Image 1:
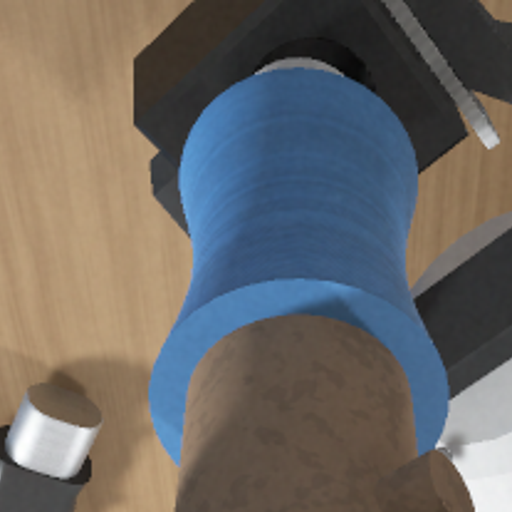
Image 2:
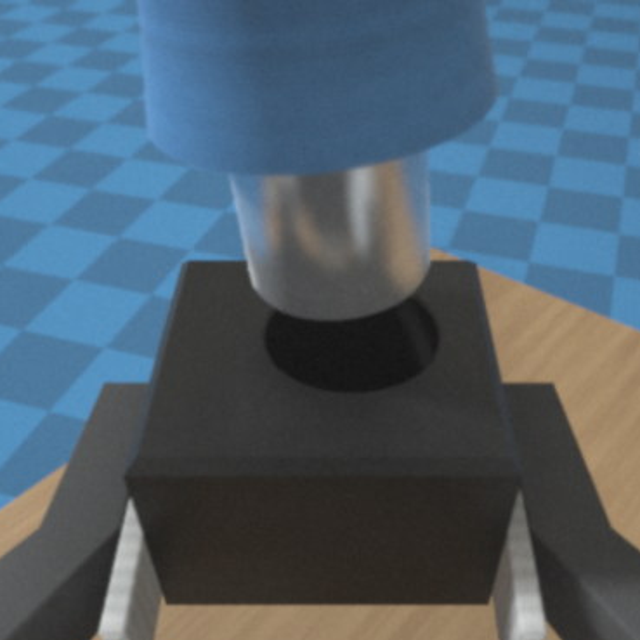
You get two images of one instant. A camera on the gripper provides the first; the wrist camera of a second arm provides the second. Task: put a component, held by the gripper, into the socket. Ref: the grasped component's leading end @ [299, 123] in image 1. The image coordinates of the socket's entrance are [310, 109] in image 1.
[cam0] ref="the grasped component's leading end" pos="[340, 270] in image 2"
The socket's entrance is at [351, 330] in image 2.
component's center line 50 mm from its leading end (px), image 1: [299, 389]
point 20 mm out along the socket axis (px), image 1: [329, 188]
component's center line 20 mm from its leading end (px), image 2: [313, 32]
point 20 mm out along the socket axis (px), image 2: [352, 121]
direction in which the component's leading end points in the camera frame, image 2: [0.09, 0.73, 0.68]
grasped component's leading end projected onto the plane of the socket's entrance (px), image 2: [341, 318]
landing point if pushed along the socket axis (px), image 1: [294, 103]

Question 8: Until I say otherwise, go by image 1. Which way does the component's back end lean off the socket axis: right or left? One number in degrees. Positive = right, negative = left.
-5.9

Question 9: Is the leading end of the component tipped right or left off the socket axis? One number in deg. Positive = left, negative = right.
-5.9

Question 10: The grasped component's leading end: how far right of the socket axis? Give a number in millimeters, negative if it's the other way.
-2

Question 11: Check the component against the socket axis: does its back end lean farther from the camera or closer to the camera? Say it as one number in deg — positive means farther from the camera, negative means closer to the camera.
+0.1

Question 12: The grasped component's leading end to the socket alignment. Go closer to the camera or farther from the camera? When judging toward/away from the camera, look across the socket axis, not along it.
farther

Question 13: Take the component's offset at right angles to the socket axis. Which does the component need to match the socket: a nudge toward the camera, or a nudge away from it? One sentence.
It needs a nudge away from the camera.

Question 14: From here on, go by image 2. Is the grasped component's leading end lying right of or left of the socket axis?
left
